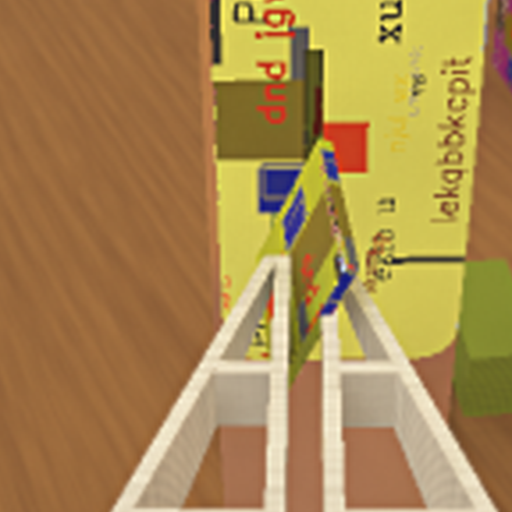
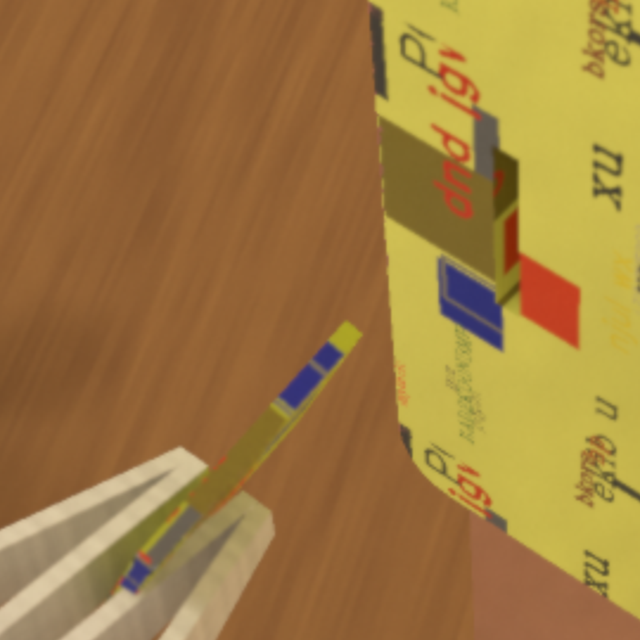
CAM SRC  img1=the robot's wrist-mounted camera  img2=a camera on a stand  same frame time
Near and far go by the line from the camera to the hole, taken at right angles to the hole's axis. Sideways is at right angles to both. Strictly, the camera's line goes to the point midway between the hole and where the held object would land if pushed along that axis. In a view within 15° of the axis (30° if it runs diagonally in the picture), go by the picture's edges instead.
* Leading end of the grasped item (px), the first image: (292, 200)
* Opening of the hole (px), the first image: (313, 114)
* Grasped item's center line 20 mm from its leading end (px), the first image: (305, 279)
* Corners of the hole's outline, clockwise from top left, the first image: (303, 49), (323, 49), (322, 175), (303, 176)
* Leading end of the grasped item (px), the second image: (321, 372)
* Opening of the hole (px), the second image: (506, 234)
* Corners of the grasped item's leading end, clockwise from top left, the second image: (346, 319), (363, 333), (298, 421), (282, 408)
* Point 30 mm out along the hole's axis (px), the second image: (316, 419)
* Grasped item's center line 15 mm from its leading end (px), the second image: (230, 475)
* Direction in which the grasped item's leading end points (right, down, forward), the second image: [0.54, -0.68, 0.50]
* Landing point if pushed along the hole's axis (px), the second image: (476, 223)
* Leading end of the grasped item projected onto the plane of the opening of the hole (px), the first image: (289, 120)

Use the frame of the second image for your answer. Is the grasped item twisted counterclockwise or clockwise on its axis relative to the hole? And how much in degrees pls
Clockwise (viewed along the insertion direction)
24° clockwise

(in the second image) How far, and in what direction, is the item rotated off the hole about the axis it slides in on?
24 degrees clockwise

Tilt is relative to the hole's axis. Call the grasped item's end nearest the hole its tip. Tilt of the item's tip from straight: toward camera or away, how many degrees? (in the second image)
Away, 2°

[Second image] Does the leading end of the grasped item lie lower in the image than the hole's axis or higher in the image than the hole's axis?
Higher

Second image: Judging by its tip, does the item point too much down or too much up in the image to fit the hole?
up

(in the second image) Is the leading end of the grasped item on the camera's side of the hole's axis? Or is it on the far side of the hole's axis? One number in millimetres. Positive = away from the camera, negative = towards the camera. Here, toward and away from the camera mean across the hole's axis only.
2.9

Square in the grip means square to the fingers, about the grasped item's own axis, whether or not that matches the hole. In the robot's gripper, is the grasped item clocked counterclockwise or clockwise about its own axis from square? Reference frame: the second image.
Clockwise
